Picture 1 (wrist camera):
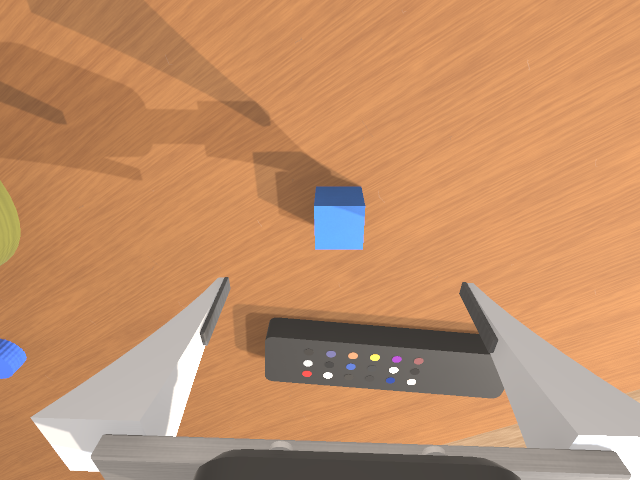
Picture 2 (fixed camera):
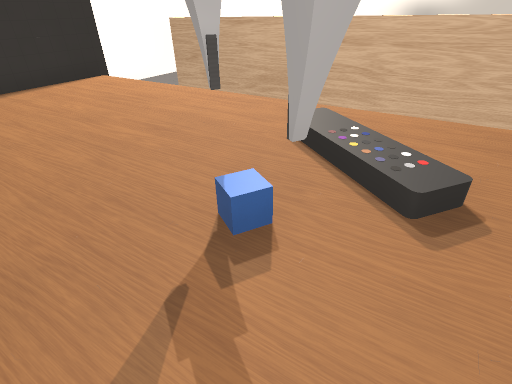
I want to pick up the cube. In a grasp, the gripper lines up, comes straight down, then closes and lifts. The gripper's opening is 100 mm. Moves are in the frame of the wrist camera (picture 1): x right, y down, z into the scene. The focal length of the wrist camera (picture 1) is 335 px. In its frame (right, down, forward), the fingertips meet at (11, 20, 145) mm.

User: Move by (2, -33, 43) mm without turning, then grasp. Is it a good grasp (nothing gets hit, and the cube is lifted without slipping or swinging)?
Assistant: Yes

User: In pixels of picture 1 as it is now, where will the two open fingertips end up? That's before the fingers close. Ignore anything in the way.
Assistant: (254, 215) and (432, 218)
